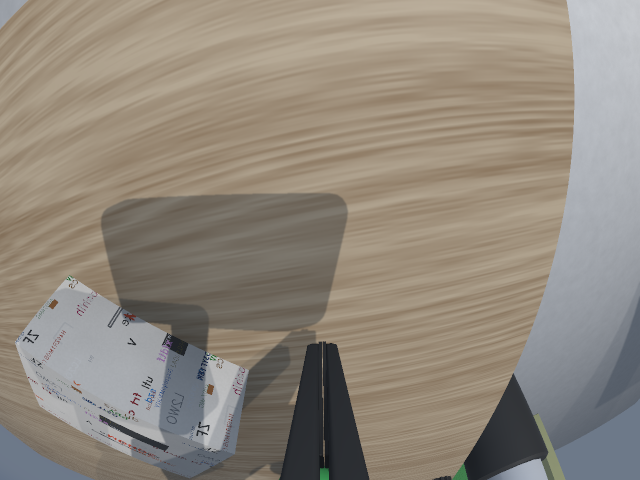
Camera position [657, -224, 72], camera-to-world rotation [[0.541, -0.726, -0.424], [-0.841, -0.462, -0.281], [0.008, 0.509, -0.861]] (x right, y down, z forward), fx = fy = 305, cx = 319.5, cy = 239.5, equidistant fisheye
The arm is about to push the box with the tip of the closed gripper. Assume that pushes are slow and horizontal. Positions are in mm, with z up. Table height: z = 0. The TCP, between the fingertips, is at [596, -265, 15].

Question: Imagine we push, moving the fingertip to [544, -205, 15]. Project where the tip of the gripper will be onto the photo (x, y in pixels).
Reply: [115, 355]

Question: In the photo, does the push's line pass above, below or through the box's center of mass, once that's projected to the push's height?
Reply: Above it

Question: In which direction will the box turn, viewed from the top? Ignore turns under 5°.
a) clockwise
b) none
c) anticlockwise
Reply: c

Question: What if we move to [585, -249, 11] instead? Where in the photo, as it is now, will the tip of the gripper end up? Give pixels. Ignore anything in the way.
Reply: [260, 345]

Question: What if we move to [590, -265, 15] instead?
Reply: [310, 364]
